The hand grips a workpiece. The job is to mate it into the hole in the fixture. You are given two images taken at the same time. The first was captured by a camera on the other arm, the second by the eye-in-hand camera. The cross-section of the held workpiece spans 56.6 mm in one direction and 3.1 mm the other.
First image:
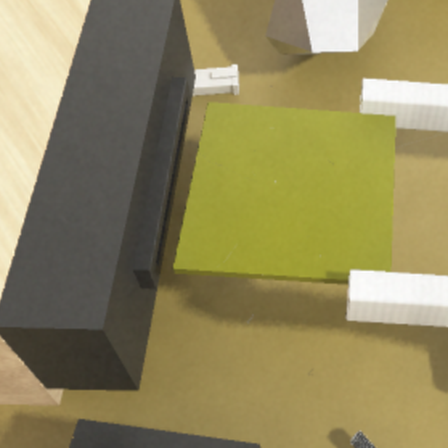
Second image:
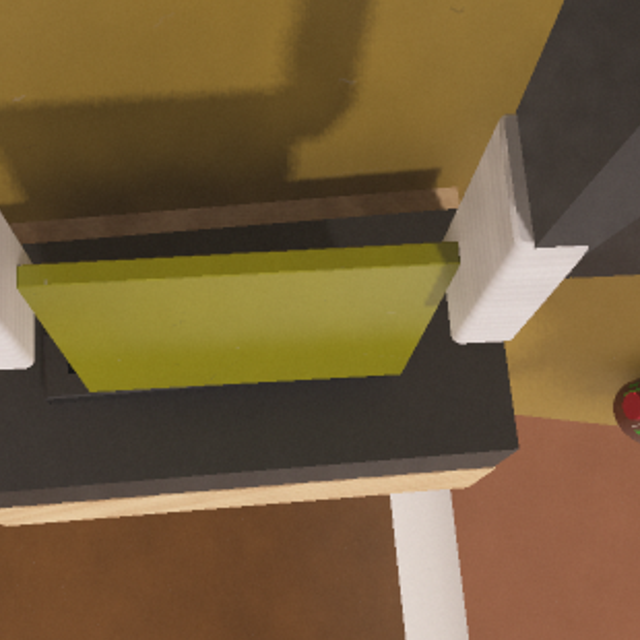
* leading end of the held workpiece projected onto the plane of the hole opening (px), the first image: (167, 181)
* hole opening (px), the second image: (217, 351)

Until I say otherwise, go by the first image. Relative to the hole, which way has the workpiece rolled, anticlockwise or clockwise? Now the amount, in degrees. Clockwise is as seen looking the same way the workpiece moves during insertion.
clockwise, 1°
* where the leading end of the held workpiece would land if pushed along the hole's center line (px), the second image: (247, 383)
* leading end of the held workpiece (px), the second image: (245, 375)
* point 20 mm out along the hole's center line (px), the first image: (238, 179)
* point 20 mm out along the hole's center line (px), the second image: (209, 324)
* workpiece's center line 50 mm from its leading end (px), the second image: (240, 288)

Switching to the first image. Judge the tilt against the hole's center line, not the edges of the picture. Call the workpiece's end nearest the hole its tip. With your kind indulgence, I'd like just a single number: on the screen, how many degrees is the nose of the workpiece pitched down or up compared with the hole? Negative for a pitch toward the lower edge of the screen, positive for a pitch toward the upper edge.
+2°

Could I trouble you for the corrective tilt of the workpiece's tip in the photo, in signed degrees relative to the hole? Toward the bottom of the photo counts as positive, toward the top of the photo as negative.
+2°
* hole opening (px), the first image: (173, 176)

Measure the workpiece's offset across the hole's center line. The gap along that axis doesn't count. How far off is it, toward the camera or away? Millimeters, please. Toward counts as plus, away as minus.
+8.4 mm

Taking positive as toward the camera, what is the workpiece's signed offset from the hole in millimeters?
+8.4 mm
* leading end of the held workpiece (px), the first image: (192, 181)

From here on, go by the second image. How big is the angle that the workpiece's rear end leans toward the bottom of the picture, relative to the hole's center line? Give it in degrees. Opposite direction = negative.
-1

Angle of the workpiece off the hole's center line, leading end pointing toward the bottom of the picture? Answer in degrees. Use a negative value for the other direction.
1

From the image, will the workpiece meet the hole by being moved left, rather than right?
Yes

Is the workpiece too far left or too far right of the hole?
right
